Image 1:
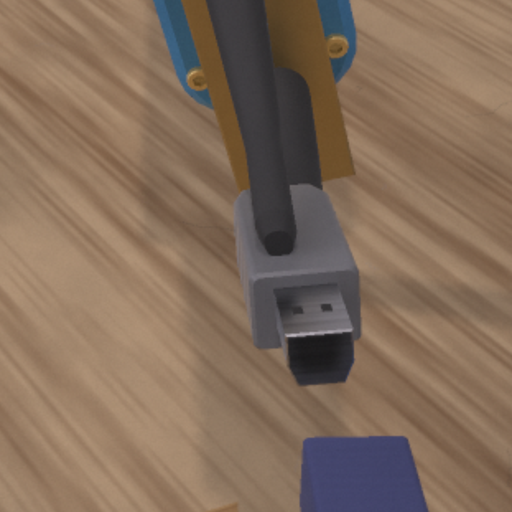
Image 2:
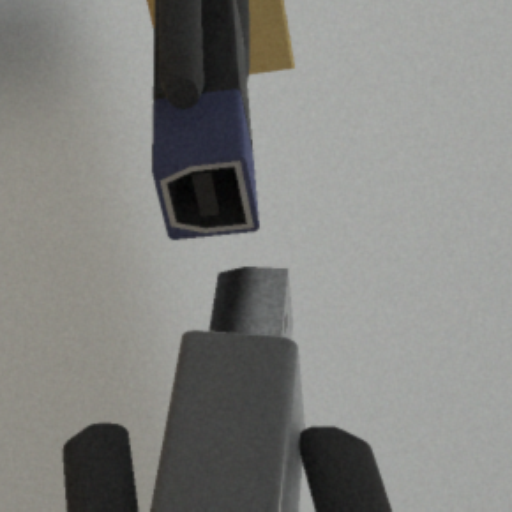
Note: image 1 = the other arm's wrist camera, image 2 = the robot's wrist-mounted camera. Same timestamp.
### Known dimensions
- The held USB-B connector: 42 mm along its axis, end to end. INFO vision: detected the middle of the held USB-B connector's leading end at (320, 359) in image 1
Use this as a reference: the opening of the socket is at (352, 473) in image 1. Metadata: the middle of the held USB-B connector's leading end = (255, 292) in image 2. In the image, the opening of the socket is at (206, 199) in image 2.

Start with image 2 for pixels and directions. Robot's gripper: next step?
Tilt the held USB-B connector's rear end 8 deg right, pivoting on its tip. Roll it 4 deg counterclockwise, as seen from its rear end. Move the held USB-B connector 4.8 mm left and 1.3 mm closer to the camera. Then slide it straight in.
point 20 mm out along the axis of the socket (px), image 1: (327, 356)
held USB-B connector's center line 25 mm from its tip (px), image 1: (292, 264)
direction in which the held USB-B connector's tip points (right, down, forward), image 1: [-0.03, 0.37, -0.93]
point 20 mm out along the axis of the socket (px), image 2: (210, 324)
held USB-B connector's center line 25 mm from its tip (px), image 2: (230, 487)
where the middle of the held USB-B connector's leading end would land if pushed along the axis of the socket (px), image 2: (248, 206)
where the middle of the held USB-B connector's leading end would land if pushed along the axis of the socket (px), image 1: (338, 442)
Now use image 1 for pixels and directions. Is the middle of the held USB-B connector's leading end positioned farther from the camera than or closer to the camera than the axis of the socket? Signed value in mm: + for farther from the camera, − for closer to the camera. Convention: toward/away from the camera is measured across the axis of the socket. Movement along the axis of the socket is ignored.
-4.9
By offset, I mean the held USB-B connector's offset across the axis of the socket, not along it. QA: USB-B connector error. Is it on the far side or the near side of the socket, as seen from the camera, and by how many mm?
Near side, 4.9 mm
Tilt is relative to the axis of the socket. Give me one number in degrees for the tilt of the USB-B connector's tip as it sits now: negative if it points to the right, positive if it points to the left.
-2°
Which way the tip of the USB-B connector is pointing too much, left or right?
It points too much to the right.
